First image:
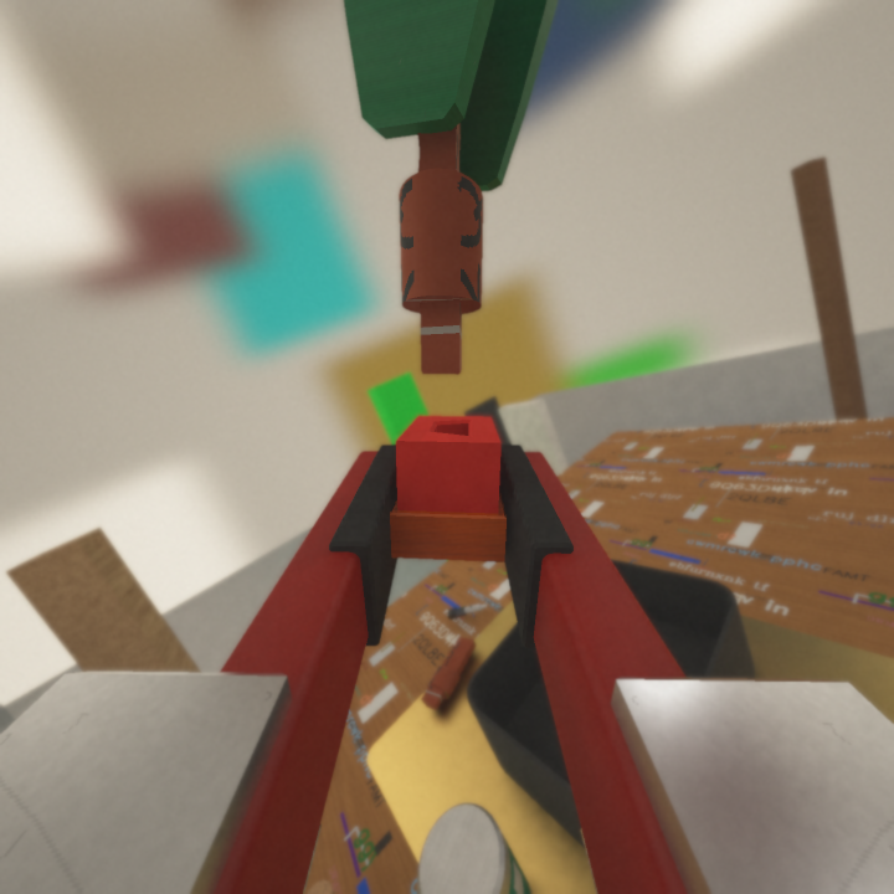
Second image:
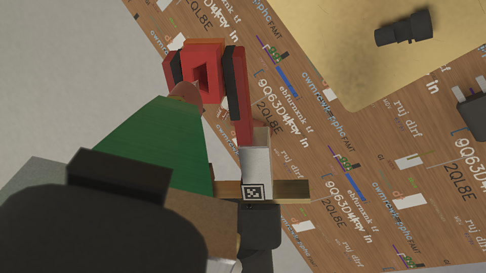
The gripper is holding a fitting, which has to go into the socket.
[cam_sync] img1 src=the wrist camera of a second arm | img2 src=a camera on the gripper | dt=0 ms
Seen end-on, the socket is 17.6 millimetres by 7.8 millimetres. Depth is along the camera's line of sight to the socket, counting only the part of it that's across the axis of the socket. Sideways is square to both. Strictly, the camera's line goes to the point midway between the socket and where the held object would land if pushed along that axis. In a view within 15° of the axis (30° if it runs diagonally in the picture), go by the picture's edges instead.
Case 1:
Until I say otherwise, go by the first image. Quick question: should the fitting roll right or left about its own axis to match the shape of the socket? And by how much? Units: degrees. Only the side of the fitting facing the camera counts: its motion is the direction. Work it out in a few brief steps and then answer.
Across its tip, its midline runs from [425, 373] to [459, 373]
Matched to the socket, that would run from [425, 373] to [459, 373]
So it's rolled about 0°
Answer: 0 degrees
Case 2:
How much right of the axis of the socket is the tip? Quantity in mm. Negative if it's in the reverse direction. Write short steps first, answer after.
Tip at [442, 373], socket at [451, 426]
Gap along the axis ≈ 12.0 mm
Pushed straight in, it lands at [442, 430]
Its miss has a component of 9.4 px left
Scale that way ≈ 4.5 px/mm
Offset = 9.4 / 4.5 = 2.1 mm
Answer: -2.1
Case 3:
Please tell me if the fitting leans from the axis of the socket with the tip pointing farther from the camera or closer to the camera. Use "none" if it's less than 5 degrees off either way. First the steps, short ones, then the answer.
Tip at [442, 373]
30 mm back along its center line: [441, 213]
If it were straight, that would be at [442, 211]
The difference has a component of 1.7 px farther from the camera
At about 2.12 px/mm, that's 1.7 / 2.12 = 0.8 mm
Its back end leans asin(0.8 / 30) = 2° that way, so its tip points closer to the camera
Answer: none
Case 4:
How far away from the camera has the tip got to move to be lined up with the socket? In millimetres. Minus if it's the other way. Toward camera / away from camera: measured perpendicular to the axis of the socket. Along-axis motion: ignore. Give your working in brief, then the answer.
The first image: tip at [442, 373], socket at [451, 426]
The second image: tip at [193, 94], socket at [200, 78]
Let g be the gap along the axis, d the offset away from the first image's camera, and s the offset to the right in the first image
s ≈ -2.1 mm
In the first image it looks 10.9 mm out along the axis: 0.98 g + 0.19 d = 10.9
In the second image it looks 9.2 mm out along the axis: 0.4 g - 0.73 d - 0.56 s = 9.2
Solving: g = 12.0 mm, d = -4.4 mm
Answer: 4.4
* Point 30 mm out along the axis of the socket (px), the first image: [453, 284]
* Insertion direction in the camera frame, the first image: [0.00, 0.97, 0.23]
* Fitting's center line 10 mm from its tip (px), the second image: [188, 101]
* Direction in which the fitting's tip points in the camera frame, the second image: [0.10, -0.47, 0.88]
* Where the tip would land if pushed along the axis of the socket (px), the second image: [198, 86]
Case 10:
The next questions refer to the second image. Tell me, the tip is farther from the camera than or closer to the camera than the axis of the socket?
Farther
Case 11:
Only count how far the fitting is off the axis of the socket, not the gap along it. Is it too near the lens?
No
